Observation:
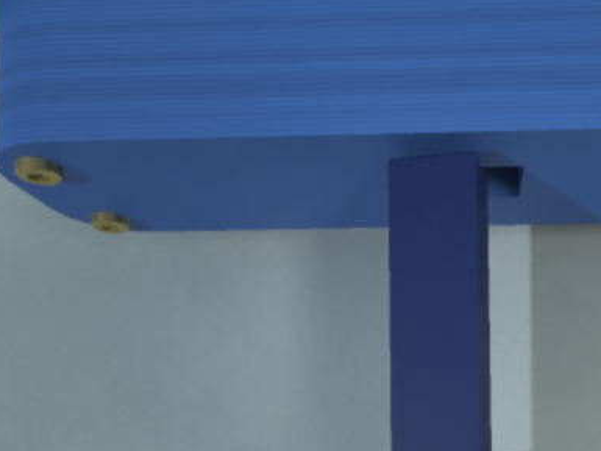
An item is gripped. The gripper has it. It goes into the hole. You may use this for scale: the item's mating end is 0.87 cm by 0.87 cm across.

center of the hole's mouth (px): (481, 183)
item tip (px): (439, 170)
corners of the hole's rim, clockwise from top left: (438, 167), (524, 165), (519, 197), (442, 198)
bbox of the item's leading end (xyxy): [387, 150, 487, 189]
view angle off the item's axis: 69°
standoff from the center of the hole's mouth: 1 mm
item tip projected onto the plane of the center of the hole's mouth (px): (439, 159)

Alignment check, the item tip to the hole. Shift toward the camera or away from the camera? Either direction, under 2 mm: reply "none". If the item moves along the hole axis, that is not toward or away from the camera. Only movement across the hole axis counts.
away

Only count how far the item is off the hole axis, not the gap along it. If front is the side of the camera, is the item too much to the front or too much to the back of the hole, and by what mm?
Too much to the front, 7 mm.

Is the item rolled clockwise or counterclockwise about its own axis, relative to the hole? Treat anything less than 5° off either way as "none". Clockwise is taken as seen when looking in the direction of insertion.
counterclockwise

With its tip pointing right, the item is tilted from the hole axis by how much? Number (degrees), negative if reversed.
0

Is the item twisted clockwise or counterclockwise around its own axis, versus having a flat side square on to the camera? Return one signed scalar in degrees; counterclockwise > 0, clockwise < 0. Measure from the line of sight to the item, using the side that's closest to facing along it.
11

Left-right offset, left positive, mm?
4 mm

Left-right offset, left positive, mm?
4 mm
